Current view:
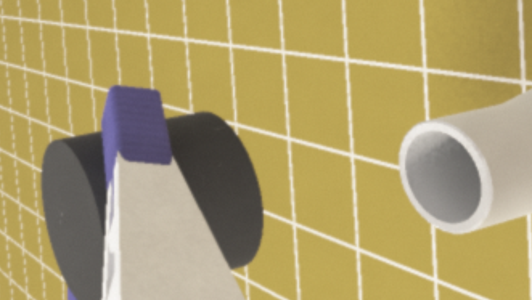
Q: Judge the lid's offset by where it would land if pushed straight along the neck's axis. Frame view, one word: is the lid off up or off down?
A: up

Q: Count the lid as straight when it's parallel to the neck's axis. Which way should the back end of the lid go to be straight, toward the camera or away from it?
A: Toward the camera, by 4°.
